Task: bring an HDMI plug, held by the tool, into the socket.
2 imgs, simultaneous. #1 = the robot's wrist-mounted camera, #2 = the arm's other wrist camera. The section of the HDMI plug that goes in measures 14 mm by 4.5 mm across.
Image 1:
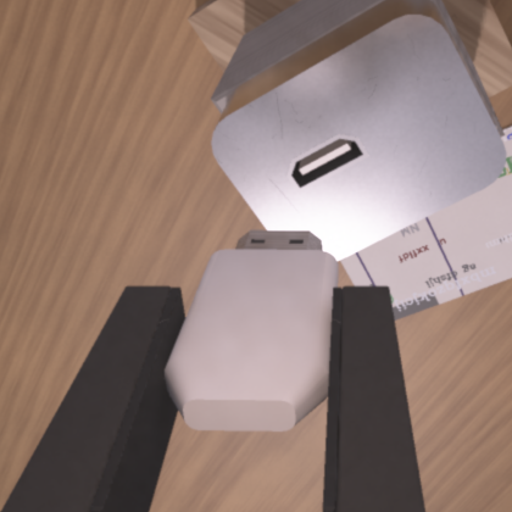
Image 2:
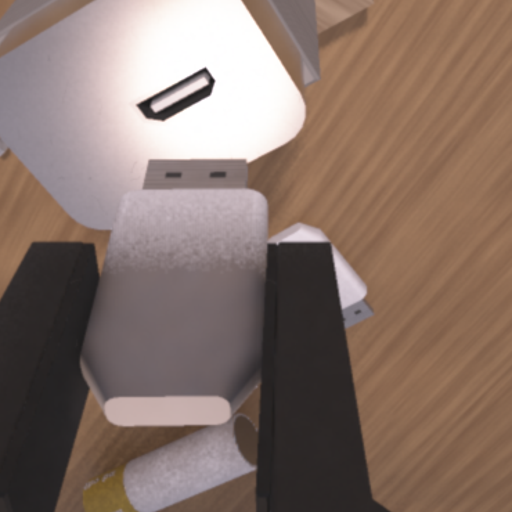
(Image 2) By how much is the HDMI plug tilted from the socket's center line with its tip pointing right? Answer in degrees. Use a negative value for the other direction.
-1
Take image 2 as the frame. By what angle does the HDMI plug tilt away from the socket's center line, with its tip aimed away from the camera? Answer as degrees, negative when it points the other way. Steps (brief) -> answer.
Tip at (199, 170)
30 mm back along its center line: (179, 319)
If it were straight, that would be at (175, 309)
The difference has a component of 10.0 px away from the camera
At about 6.54 px/mm, that's 10.0 / 6.54 = 1.5 mm
Its tail end leans asin(1.5 / 30) = 3° that way, so its tip points towards the camera
Final answer: -3
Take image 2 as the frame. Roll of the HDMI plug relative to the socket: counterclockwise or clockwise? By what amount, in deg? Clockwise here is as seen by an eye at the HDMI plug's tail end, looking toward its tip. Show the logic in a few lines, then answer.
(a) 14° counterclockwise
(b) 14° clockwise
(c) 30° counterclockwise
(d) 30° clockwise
Across its tip, its midline runs from (150, 171) to (247, 170)
Matched to the socket, that would run from (159, 190) to (240, 150)
So it's rolled about 30° clockwise
Final answer: d
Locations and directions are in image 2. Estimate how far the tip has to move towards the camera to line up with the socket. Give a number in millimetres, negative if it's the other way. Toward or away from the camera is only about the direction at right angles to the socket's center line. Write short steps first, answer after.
Image 2: tip at (199, 170), socket at (178, 97)
Image 1: tip at (280, 241), socket at (324, 161)
Let g be the gap along the axis, d the offset away from image 2's camera, and s the offset to the right in image 2
s ≈ 5.4 mm
In image 2 it looks 9.5 mm out along the axis: 0.46 g + 0.88 d - 0.04 s = 9.5
In image 1 it looks 14.0 mm out along the axis: 0.41 g - 0.9 d - 0.12 s = 14.0
Solving: g = 27.9 mm, d = -3.6 mm
Final answer: -3.6
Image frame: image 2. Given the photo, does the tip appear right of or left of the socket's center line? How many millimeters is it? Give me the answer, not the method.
right, 5.4 mm
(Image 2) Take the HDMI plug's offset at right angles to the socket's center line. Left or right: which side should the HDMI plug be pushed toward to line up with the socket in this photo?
left
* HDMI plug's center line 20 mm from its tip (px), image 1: (265, 306)
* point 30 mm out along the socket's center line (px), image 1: (316, 237)
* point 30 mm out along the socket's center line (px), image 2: (155, 191)
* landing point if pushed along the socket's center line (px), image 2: (213, 85)
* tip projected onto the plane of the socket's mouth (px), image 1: (293, 170)
